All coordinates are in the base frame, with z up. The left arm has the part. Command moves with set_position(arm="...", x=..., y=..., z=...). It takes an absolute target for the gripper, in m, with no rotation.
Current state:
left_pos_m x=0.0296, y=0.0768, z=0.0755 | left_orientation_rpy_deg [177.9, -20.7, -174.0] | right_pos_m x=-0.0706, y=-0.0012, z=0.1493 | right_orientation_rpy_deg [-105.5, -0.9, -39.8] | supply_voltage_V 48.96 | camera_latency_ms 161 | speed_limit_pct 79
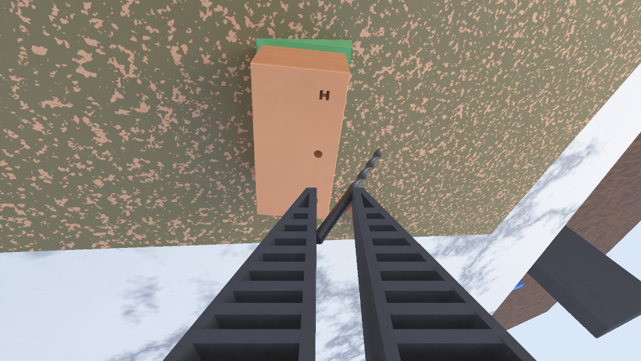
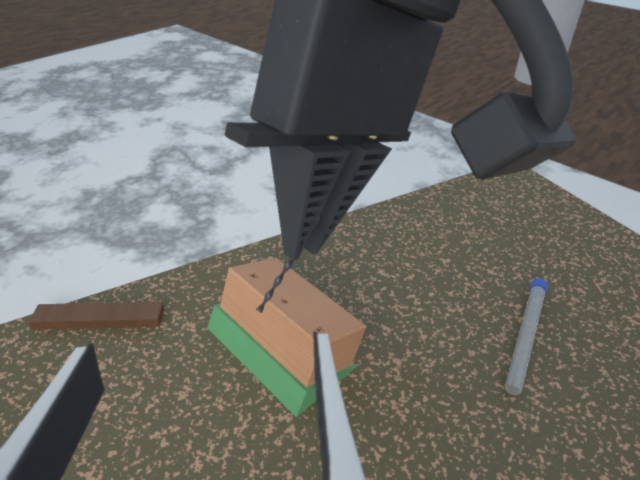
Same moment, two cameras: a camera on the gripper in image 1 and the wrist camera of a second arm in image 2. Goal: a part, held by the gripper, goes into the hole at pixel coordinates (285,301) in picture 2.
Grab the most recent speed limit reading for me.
79%

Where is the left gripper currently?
x=0.0296, y=0.0768, z=0.0755
